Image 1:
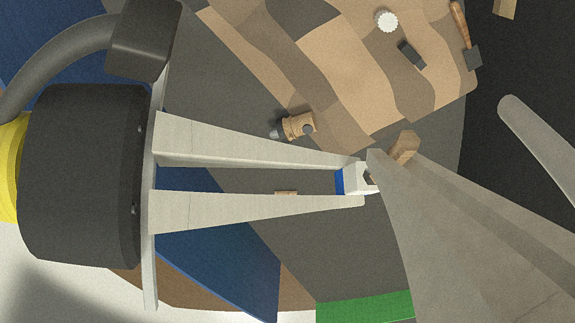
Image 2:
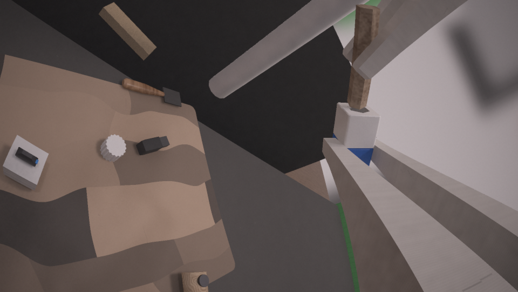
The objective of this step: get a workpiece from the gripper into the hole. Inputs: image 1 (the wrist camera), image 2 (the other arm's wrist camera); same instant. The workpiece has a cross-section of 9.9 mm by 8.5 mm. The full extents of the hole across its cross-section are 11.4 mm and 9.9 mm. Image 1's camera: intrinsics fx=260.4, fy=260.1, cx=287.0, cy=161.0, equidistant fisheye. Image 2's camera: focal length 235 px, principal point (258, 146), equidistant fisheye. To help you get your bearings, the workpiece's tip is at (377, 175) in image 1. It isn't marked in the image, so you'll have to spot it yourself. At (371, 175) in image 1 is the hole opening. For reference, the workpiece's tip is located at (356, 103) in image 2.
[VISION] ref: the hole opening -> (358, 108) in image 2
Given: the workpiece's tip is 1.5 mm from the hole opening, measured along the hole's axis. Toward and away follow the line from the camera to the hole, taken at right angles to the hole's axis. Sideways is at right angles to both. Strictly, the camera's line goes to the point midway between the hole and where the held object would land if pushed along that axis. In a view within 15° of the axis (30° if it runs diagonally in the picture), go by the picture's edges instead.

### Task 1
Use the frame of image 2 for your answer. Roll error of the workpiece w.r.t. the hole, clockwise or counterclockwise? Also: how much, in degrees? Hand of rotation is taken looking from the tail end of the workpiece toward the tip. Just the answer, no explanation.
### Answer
2 deg clockwise
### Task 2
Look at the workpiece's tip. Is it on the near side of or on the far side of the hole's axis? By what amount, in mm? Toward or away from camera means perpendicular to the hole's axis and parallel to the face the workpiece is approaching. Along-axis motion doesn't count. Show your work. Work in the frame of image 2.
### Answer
Image 2: tip at (356, 103), hole at (358, 108)
Image 1: tip at (377, 175), hole at (371, 175)
Let g be the gap along the axis, d the offset away from image 2's camera, and s the offset to the right in image 2
s ≈ -1.2 mm
In image 2 it looks 2.3 mm out along the axis: 0.96 g + 0.29 d = 2.3
In image 1 it looks 1.1 mm across the axis (down is positive): 0.66 d + 0.75 s = 1.1
Solving: g = 1.5 mm, d = 3.0 mm
So: 3.0 mm to the far side
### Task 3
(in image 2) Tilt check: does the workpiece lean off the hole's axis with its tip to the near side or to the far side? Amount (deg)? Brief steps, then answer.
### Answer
If it were straight, the workpiece would be seen about 75° from end-on
It's seen about 57° from end-on
Its tail end leans 75 - 57 = 18° to the near side, so its tip points to the far side
So: 18 deg to the far side
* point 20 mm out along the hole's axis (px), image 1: (392, 168)
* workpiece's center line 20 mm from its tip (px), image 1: (389, 163)
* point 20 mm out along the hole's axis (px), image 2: (363, 67)
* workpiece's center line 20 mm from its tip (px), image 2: (362, 66)
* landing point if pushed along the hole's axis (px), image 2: (356, 106)
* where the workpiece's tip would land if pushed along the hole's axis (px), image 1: (376, 176)
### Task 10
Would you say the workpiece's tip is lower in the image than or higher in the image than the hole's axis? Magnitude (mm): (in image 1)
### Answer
1.1 mm lower
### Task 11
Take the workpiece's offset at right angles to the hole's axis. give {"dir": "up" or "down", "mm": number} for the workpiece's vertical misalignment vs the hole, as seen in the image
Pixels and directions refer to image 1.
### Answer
{"dir": "down", "mm": 1.1}
